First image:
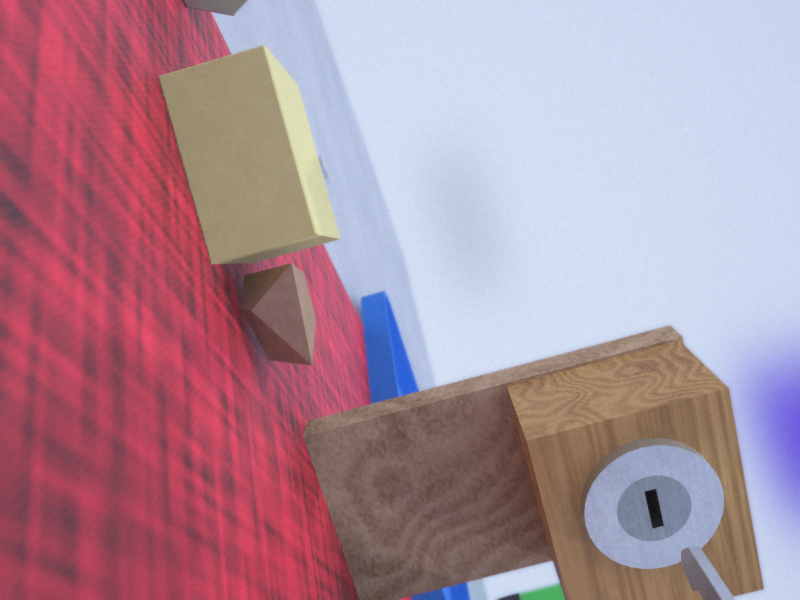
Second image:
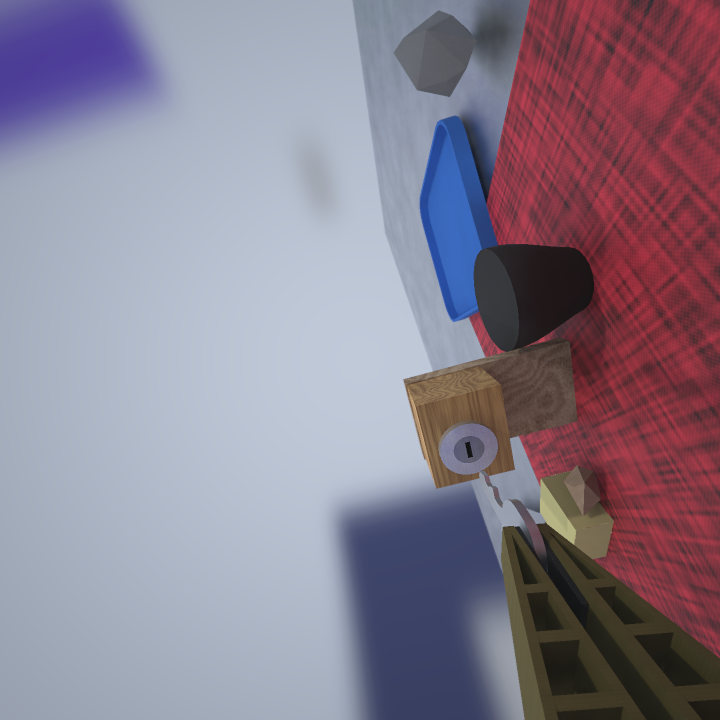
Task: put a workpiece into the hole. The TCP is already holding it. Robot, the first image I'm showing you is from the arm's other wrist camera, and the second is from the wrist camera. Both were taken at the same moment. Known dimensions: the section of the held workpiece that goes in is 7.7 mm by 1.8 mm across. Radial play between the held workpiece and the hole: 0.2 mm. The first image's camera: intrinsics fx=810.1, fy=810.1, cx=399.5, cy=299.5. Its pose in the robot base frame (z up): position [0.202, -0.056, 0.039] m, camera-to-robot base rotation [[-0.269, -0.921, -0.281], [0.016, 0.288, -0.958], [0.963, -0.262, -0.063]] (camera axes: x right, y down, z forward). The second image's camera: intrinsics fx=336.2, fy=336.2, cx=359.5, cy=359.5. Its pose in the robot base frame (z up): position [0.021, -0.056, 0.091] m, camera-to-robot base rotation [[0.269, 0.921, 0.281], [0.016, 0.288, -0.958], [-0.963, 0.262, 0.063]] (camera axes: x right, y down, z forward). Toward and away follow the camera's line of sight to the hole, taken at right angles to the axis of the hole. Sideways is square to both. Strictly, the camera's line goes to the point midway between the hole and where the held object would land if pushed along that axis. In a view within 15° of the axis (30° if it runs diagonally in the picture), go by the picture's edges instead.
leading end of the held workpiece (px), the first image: [686, 556]
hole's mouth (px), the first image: [654, 508]
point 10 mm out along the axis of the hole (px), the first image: [672, 539]
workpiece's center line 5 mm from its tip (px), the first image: [698, 574]
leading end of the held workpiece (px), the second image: [481, 473]
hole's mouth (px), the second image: [469, 449]
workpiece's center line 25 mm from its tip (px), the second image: [508, 520]
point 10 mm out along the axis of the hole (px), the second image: [476, 462]
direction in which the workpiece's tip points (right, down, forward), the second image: [0.00, -0.29, 0.96]
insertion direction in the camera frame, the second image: [-0.02, -0.29, 0.96]
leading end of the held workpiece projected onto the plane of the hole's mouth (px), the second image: [468, 451]
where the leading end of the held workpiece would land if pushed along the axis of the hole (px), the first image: [655, 504]
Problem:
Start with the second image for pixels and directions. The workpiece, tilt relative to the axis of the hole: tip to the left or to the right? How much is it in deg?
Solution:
right, 0.8°
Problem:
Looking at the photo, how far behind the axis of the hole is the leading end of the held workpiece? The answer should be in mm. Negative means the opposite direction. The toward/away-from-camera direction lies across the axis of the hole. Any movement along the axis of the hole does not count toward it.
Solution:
0.6
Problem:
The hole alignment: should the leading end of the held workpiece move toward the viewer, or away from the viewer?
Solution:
toward
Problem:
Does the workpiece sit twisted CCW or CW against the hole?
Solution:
It sits twisted 10.7° CW.
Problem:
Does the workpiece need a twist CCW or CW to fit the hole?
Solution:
It needs a 10.7° twist CCW.
